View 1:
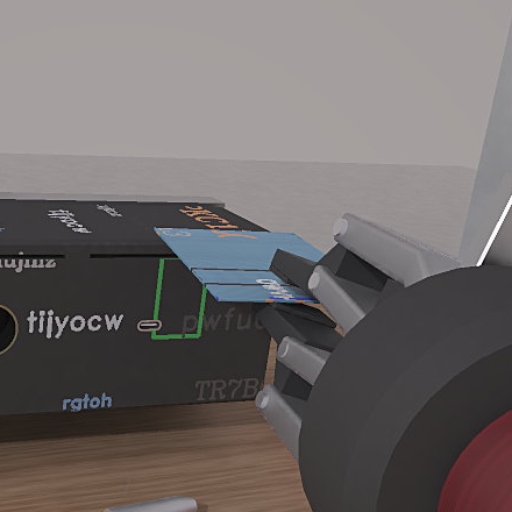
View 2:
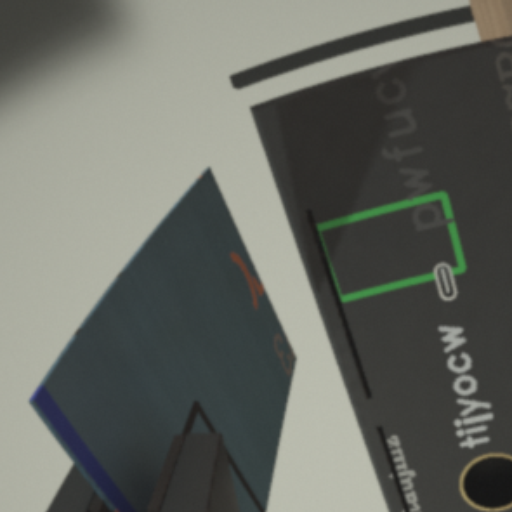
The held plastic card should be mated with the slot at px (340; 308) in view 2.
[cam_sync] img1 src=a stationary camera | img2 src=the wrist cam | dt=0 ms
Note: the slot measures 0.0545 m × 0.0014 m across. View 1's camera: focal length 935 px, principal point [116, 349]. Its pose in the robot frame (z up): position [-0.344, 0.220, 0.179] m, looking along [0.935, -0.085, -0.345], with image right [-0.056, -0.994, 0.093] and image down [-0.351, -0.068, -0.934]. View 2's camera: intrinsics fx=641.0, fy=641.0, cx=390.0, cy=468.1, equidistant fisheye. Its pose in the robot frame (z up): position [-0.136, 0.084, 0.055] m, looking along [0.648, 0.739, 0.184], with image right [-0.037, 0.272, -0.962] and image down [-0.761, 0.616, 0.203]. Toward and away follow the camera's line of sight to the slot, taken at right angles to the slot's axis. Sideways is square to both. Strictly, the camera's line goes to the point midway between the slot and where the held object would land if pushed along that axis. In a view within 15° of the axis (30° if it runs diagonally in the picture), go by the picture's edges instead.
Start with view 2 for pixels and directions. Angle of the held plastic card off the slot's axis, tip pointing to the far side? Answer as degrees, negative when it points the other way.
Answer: -7.0
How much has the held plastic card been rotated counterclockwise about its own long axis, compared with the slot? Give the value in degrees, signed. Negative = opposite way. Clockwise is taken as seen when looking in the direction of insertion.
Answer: 0.8
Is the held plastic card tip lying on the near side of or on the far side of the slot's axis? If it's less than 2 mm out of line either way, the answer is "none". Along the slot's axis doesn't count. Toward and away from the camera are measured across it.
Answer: Near side
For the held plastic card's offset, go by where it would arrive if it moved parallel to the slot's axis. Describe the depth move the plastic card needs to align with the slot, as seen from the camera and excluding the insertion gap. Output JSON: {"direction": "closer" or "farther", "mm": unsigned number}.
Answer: {"direction": "farther", "mm": 3}
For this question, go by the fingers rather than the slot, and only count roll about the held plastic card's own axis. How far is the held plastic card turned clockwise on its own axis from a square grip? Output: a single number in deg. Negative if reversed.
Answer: -16.8
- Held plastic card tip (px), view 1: [224, 231]
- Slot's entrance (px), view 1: [157, 256]
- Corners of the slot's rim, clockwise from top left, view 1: [92, 254], [218, 254], [218, 257], [92, 258]
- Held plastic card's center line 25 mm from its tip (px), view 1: [244, 248]
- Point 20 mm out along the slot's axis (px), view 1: [178, 271]
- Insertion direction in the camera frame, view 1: [-0.35, -0.36, 0.87]
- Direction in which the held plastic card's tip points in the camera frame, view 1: [-0.18, -0.35, 0.92]
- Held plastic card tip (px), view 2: [254, 268]
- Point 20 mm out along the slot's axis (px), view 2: [330, 335]
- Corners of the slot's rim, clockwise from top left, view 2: [306, 214], [311, 213], [371, 394], [366, 395]
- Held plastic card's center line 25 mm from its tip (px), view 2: [232, 320]
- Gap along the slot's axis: 15 mm
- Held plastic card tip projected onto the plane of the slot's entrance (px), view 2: [267, 253]
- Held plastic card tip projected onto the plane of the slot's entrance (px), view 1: [207, 222]
